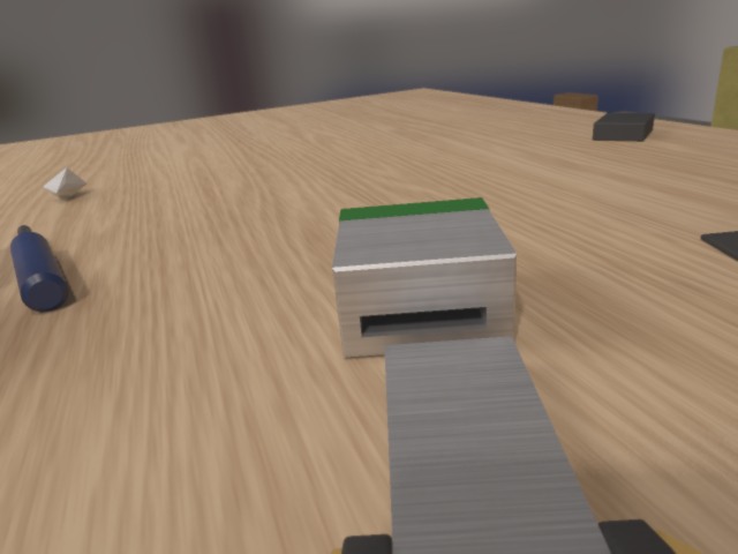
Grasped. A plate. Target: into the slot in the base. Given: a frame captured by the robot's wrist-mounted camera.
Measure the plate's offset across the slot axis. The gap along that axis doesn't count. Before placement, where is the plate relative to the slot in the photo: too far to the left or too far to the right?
It's too far to the right.

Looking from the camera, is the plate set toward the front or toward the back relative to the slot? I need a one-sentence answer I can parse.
It is set toward the back.

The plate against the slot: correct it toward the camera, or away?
toward the camera
